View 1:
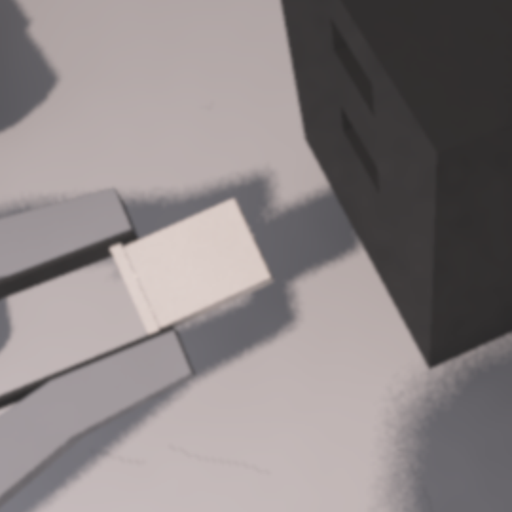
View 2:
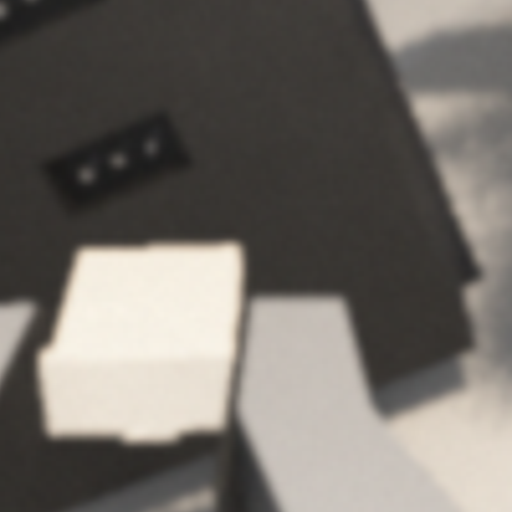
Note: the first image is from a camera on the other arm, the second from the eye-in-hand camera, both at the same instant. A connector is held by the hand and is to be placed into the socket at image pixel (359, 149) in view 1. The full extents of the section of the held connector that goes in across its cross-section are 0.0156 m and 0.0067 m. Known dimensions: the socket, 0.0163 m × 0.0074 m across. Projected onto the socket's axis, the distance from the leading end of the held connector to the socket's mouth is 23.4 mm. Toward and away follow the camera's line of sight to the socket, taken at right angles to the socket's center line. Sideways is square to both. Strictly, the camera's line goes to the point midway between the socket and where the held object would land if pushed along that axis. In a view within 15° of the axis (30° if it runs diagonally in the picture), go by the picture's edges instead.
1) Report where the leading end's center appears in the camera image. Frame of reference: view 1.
[255, 240]
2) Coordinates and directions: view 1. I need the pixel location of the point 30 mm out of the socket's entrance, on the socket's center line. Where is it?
[202, 209]
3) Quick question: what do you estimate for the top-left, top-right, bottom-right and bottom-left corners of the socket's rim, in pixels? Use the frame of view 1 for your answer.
[340, 104], [377, 168], [379, 194], [343, 131]
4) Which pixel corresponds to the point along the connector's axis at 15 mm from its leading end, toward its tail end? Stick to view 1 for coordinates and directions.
[177, 275]
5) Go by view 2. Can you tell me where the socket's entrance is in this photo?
[116, 165]
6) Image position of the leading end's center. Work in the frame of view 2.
[163, 278]
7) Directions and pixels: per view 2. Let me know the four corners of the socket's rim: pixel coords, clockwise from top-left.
[38, 164], [165, 107], [194, 166], [69, 221]
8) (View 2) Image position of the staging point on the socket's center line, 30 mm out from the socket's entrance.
[72, 255]
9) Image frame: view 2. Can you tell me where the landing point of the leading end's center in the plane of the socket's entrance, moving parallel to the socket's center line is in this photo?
[185, 205]
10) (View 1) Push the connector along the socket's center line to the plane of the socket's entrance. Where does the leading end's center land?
[373, 193]
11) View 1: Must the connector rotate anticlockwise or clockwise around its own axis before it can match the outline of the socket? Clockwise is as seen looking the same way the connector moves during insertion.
anticlockwise
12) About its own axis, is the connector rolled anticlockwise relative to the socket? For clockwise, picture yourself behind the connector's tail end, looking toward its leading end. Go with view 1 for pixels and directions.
no
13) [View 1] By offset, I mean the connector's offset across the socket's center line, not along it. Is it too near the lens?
No
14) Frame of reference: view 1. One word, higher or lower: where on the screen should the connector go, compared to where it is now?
higher
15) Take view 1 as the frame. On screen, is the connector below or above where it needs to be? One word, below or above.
below
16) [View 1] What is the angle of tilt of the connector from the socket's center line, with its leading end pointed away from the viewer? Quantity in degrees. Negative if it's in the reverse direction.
-4
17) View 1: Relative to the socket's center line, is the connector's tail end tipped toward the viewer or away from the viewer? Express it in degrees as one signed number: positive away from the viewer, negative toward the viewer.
4
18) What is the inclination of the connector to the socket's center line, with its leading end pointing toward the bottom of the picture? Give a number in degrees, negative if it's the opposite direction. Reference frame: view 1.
-3
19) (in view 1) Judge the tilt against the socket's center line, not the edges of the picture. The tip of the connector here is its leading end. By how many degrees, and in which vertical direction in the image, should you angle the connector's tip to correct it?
3° down
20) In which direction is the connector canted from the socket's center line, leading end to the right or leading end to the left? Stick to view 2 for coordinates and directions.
left
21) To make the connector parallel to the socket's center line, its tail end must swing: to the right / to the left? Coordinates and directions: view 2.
left
